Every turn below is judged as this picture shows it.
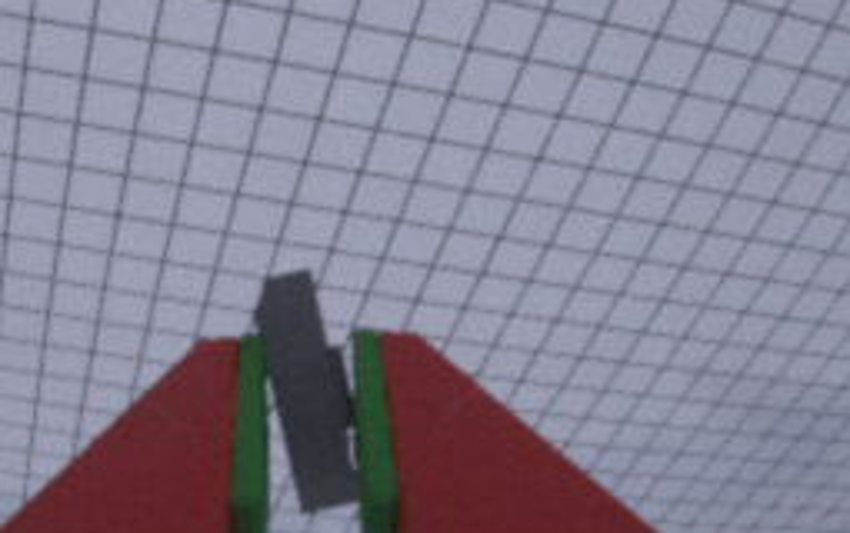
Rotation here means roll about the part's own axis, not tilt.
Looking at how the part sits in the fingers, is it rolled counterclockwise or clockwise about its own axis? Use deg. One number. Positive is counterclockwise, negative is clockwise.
11.0
